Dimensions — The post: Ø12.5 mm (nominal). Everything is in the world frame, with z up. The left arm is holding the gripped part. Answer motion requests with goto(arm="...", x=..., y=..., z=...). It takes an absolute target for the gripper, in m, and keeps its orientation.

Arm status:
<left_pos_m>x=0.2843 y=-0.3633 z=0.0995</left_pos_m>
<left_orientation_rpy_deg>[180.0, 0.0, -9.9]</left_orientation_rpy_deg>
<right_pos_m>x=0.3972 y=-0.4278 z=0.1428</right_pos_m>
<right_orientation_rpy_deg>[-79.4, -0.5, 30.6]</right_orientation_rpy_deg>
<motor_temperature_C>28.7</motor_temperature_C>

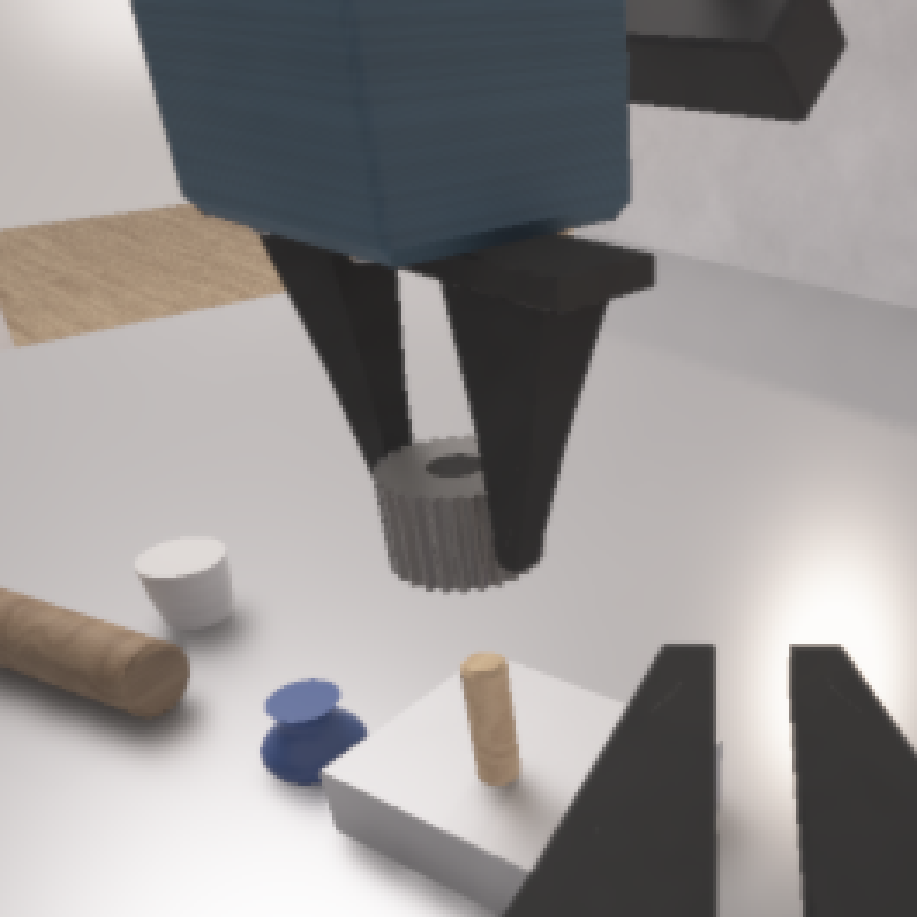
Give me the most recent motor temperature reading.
28.7 C
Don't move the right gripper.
goto(arm="right", x=0.3972, y=-0.4278, z=0.1428)
